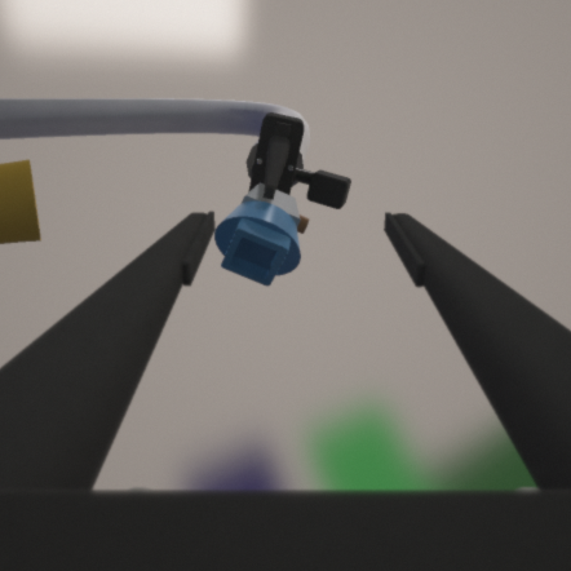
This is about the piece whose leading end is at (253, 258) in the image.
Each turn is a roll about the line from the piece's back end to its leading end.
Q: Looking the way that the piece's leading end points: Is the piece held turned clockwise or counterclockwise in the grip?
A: Counterclockwise
